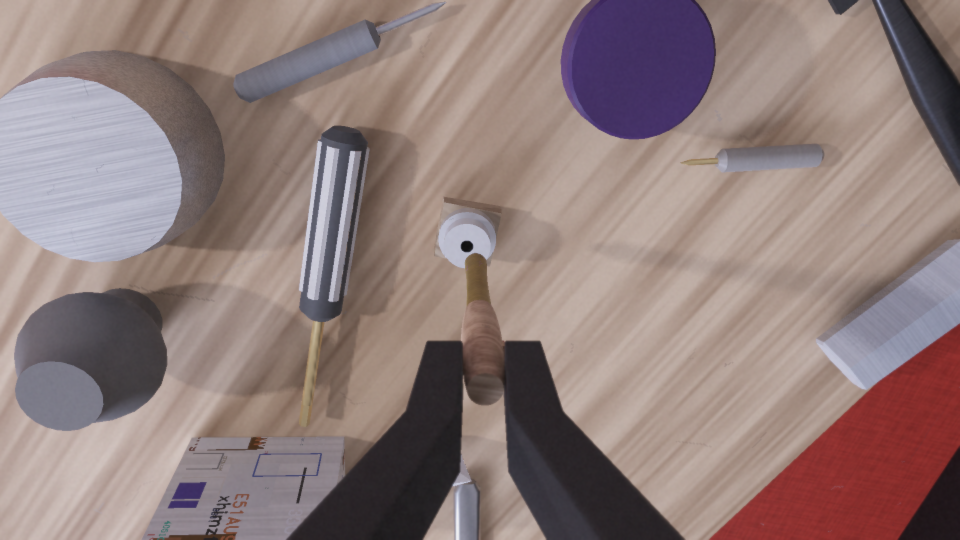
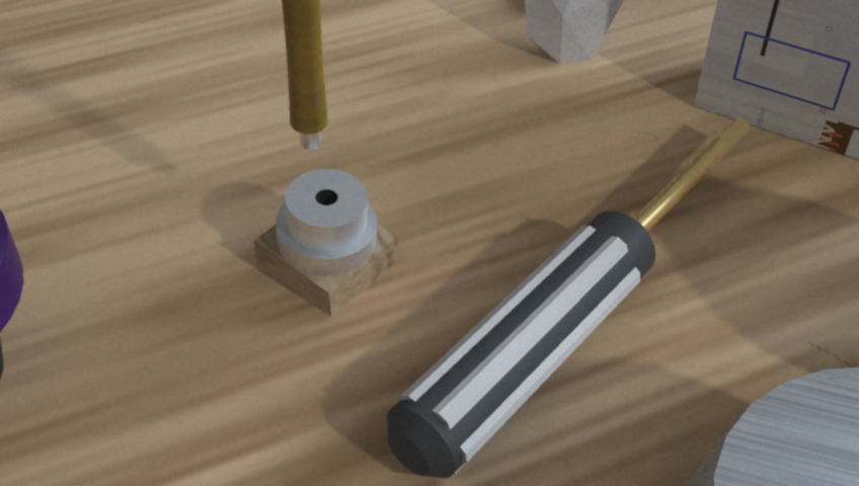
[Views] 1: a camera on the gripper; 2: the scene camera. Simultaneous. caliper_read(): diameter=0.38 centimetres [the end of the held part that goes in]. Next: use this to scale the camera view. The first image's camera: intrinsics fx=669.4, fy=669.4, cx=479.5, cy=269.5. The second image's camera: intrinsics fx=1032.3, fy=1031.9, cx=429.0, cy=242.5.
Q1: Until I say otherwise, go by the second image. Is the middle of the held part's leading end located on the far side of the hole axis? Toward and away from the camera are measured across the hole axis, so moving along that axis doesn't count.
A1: yes
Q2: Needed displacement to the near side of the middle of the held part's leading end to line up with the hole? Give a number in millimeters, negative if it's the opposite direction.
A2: +0.7
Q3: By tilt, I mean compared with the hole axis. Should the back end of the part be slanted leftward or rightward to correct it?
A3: It should be slanted rightward.
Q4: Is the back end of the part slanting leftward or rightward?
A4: It slants leftward.
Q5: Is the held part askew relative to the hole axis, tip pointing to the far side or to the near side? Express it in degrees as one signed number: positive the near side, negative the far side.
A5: 0
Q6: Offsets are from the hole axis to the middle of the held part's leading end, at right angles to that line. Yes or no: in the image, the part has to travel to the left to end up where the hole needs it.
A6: No
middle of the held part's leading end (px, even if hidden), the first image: (475, 257)
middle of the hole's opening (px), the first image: (466, 246)
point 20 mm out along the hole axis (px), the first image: (465, 268)
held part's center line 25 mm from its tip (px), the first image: (477, 286)
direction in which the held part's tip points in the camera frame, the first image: [-0.03, -0.35, 0.94]
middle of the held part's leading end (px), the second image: (310, 145)
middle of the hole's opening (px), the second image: (326, 197)
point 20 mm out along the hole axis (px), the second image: (327, 118)
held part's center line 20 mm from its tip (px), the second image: (304, 57)
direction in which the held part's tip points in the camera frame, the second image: [-0.04, 0.67, 0.74]
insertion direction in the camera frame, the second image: [-0.08, 0.67, 0.74]
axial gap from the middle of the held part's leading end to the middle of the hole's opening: 12.9 mm
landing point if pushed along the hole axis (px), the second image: (311, 194)
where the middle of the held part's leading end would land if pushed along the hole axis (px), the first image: (475, 243)
